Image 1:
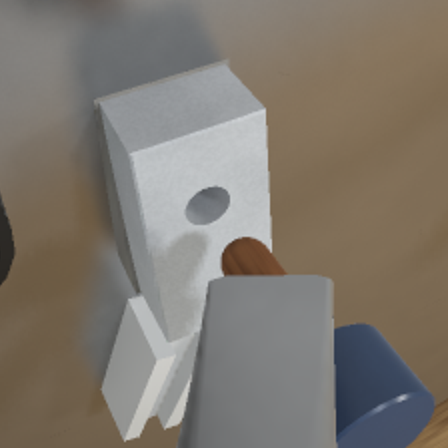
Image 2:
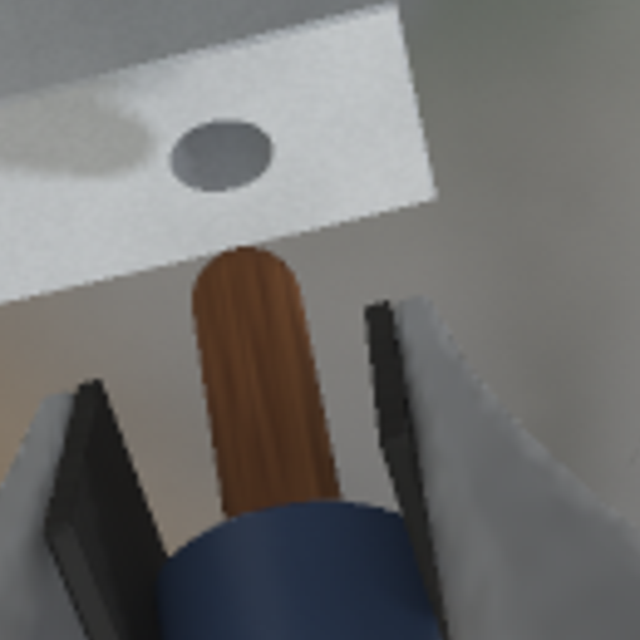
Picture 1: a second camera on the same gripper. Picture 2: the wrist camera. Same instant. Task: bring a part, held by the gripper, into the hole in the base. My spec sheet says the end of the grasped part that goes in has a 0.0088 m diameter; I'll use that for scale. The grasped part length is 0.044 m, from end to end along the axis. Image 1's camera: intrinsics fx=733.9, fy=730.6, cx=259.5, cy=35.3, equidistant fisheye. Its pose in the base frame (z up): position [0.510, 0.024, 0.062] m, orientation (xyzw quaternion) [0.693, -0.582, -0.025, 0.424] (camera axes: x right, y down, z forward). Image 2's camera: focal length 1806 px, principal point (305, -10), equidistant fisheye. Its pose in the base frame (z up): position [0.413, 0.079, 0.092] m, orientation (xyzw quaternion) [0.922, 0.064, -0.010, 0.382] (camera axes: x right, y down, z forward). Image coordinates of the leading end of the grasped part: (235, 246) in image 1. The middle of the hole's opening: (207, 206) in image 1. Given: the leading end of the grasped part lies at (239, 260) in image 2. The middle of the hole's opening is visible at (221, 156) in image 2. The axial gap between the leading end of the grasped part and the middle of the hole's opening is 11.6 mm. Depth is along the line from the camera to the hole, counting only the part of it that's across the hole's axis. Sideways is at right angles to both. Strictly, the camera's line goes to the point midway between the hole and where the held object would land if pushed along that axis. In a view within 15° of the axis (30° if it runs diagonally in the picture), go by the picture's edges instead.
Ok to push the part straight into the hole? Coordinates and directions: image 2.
Yes. It's lined up and straight, so push it straight in.
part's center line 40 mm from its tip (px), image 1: (360, 421)
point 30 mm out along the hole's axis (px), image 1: (287, 319)
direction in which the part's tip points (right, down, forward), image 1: [-0.46, -0.43, 0.78]
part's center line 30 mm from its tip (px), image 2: (295, 577)
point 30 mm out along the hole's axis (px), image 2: (272, 446)
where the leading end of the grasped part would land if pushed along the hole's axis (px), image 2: (221, 156)
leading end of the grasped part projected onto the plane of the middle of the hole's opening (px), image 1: (207, 206)
